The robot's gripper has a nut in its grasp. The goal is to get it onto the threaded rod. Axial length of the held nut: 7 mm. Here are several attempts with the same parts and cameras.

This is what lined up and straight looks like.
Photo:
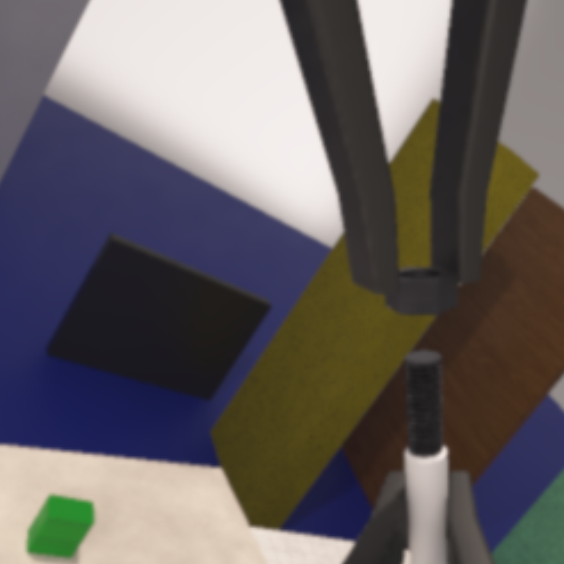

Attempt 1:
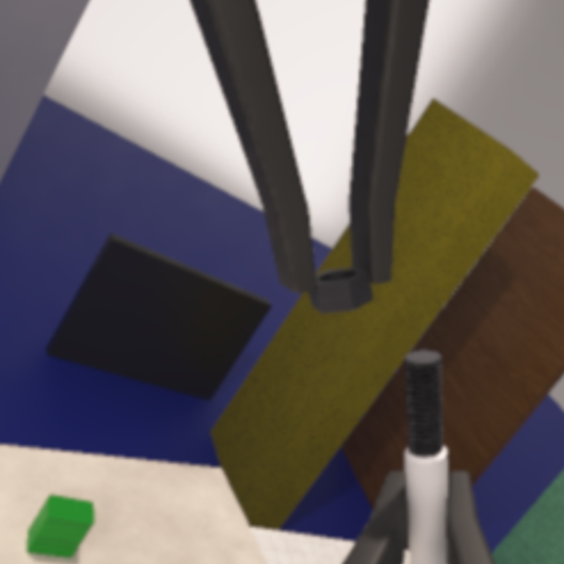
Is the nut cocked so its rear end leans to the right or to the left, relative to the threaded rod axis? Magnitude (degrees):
6.6° left

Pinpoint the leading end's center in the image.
(342, 303)

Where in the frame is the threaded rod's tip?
(423, 356)

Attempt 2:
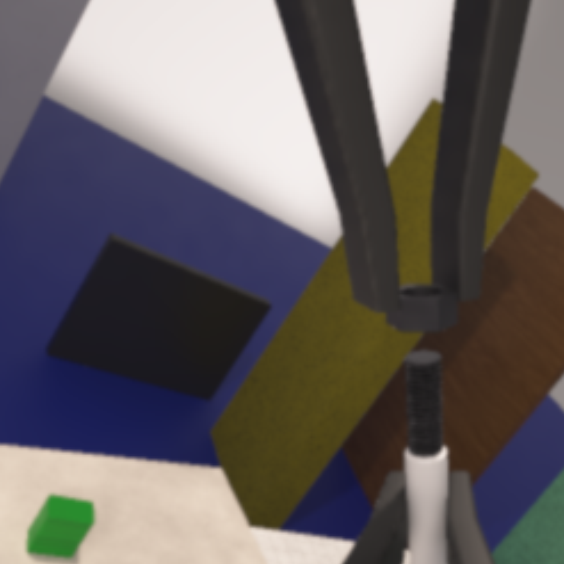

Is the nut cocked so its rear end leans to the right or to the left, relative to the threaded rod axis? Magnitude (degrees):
0.0°

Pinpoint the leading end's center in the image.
(422, 323)

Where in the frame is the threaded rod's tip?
(423, 356)
